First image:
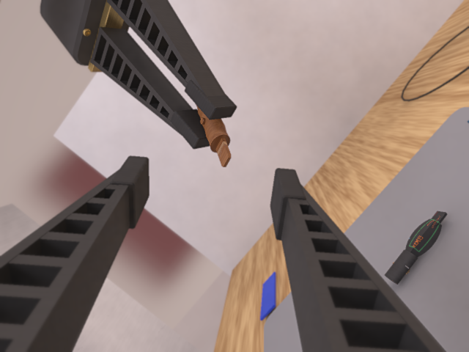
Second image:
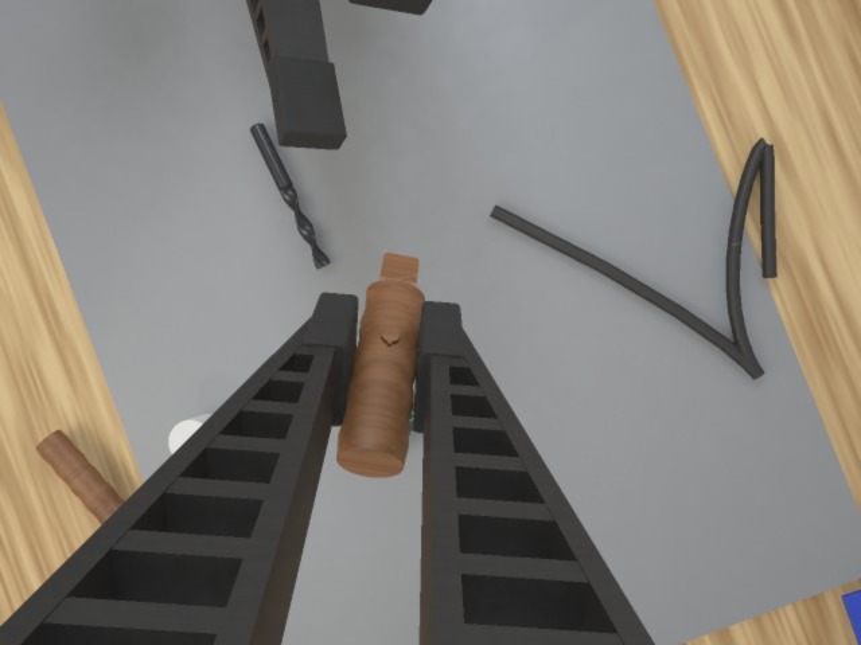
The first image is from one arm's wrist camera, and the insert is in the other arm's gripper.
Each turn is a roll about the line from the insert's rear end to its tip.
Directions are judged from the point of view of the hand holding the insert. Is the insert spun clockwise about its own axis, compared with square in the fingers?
yes
